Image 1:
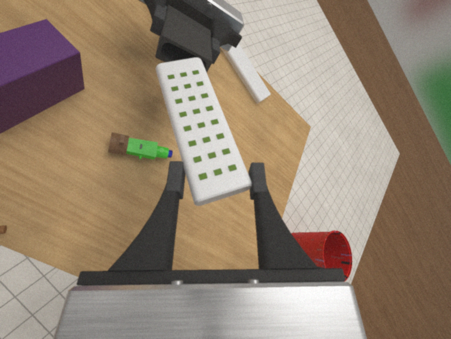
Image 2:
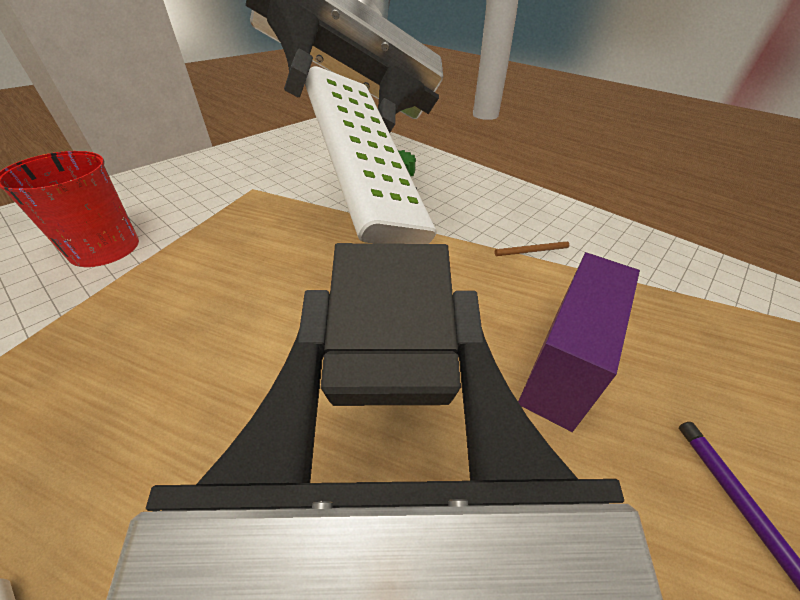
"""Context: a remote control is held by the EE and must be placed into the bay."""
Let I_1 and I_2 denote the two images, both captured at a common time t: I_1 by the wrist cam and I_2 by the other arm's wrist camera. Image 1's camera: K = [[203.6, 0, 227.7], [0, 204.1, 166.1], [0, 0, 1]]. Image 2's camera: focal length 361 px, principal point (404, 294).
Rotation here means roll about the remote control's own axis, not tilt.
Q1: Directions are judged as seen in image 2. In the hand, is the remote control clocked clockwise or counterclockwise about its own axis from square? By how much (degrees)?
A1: counterclockwise, 2°
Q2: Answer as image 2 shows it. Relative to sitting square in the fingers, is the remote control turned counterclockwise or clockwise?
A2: counterclockwise
